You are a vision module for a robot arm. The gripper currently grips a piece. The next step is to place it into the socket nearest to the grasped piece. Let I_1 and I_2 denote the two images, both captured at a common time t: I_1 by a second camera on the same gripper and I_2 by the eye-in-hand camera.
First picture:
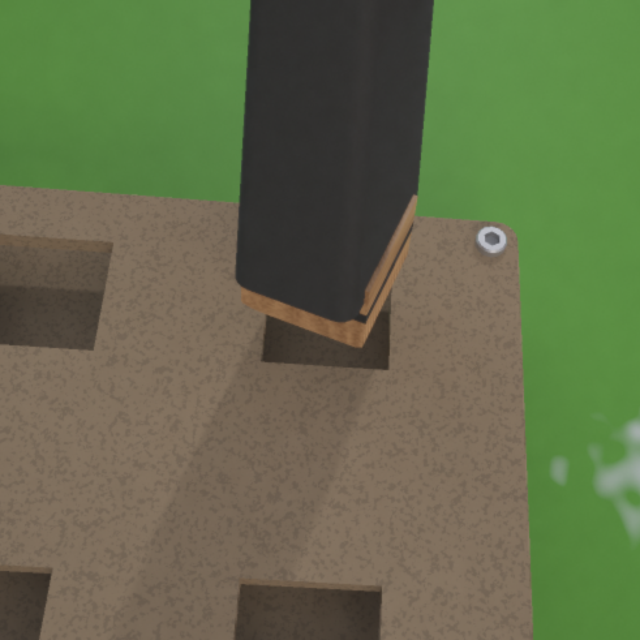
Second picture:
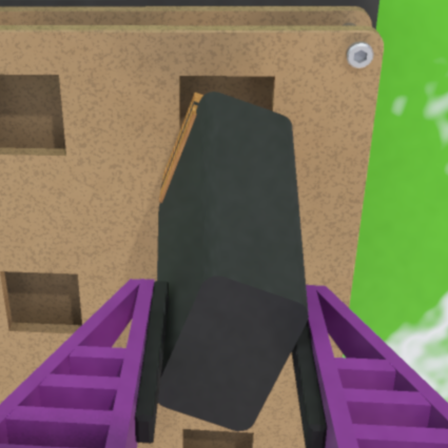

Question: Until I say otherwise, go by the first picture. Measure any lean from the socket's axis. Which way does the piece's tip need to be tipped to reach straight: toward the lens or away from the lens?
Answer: Away from the lens, by 7°.
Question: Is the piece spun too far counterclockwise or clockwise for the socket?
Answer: Clockwise
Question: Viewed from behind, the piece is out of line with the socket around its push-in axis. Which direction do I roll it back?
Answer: Counterclockwise
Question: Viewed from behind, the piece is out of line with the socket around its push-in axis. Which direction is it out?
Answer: Clockwise
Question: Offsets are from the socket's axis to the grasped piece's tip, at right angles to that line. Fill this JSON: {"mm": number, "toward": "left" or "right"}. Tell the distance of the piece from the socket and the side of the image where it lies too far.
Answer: {"mm": 0.7, "toward": "left"}
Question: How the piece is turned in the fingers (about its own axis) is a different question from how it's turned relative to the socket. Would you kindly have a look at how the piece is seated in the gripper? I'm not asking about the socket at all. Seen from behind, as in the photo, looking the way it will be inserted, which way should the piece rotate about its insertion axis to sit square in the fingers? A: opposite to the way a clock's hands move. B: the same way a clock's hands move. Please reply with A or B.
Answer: A
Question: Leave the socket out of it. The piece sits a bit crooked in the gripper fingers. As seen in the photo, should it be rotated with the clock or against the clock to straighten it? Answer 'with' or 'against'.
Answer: against
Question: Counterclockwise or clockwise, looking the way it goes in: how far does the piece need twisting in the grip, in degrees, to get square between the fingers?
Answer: counterclockwise, 20 degrees
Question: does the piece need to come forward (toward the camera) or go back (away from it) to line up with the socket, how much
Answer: back, 1.7 mm
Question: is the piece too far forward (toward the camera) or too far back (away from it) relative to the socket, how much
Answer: too far forward, 1.7 mm
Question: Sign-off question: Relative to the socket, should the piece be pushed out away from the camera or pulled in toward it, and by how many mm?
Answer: Out away from the camera, 1.7 mm
